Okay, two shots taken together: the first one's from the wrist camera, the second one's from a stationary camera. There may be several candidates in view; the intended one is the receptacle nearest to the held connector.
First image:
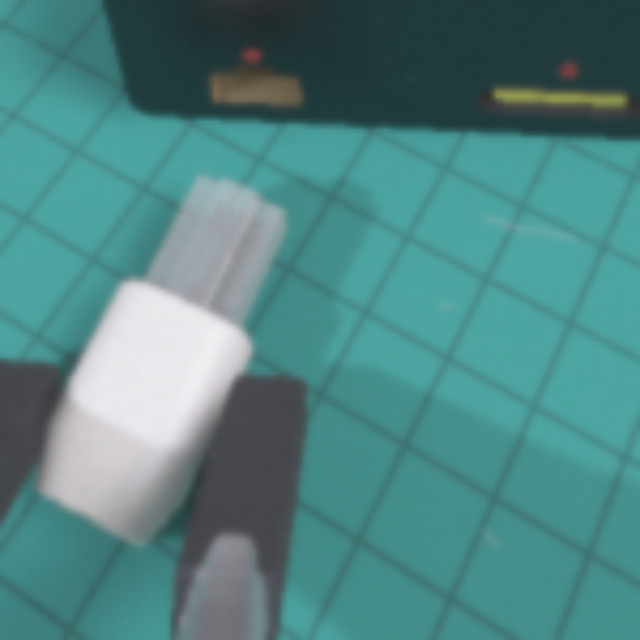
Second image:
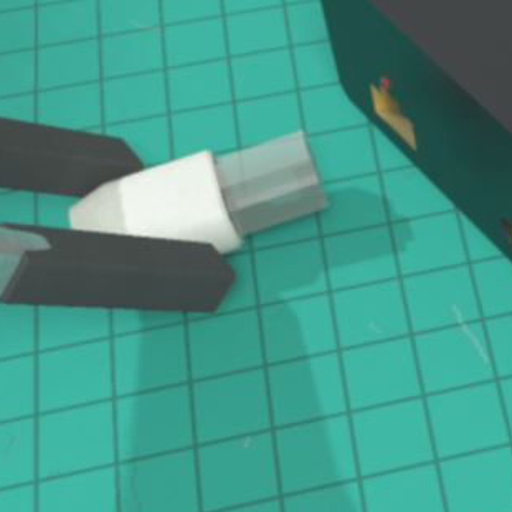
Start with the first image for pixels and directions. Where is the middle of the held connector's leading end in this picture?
(243, 200)
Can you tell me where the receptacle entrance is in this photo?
(255, 89)
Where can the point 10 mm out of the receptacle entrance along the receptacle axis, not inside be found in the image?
(248, 157)
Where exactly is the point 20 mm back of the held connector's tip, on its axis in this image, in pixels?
(169, 353)
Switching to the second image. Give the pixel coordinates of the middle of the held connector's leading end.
(316, 167)
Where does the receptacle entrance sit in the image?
(393, 117)
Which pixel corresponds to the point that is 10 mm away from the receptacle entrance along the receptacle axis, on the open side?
(343, 147)
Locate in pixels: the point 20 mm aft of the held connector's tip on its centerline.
(197, 207)
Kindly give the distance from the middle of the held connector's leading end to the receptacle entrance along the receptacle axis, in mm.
15
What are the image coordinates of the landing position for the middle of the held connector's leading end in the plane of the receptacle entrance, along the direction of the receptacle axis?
(394, 121)
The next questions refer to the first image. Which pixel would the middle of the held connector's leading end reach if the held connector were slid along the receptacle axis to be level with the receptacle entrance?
(256, 94)
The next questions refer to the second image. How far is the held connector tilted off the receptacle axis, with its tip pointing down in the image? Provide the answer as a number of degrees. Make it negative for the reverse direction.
+12
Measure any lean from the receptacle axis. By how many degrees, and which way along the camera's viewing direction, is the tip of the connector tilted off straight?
17° toward the camera
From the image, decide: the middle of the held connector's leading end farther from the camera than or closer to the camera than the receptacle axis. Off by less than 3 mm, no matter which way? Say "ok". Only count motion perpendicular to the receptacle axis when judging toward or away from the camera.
ok
